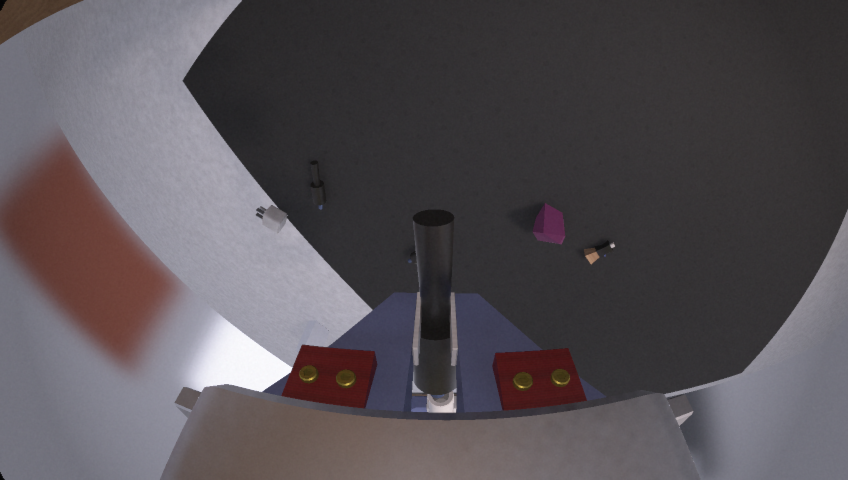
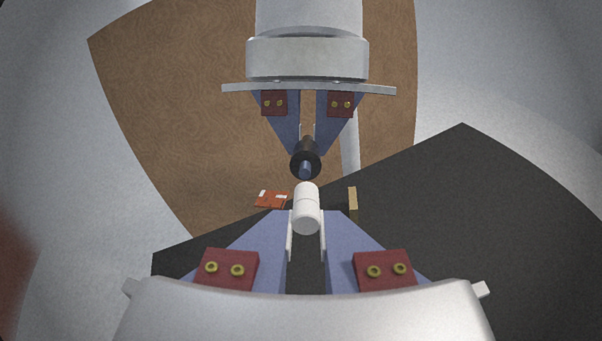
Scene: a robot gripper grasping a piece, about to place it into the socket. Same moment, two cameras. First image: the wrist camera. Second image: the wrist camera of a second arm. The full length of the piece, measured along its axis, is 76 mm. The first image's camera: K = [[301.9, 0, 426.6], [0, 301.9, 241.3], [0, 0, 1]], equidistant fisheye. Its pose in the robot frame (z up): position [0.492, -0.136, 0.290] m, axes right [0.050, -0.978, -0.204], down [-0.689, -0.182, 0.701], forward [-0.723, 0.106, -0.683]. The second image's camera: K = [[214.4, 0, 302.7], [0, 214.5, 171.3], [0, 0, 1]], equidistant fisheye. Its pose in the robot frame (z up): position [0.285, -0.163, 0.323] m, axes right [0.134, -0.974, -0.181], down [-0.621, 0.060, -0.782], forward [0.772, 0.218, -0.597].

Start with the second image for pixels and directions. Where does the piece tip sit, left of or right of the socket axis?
Left
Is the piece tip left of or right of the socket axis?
Left
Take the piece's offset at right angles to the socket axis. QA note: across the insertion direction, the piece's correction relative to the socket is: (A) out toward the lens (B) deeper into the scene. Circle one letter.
B
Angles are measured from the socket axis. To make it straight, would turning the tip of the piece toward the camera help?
No
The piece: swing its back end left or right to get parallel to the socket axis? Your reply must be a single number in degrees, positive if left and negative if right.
1.4
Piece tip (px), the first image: (437, 391)
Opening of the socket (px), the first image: (440, 395)
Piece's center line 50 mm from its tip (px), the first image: (435, 298)
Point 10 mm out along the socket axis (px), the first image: (439, 385)
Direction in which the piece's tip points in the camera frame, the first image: [0.03, 0.87, 0.49]
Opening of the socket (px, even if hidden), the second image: (306, 191)
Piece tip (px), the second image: (304, 174)
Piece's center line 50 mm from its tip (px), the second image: (307, 148)
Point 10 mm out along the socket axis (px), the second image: (306, 180)
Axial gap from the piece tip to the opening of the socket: 10.8 mm
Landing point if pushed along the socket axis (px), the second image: (304, 185)
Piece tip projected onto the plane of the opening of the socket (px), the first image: (438, 401)
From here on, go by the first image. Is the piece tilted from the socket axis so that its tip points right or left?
Left
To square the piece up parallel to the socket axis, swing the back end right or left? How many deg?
Left, 2.0°
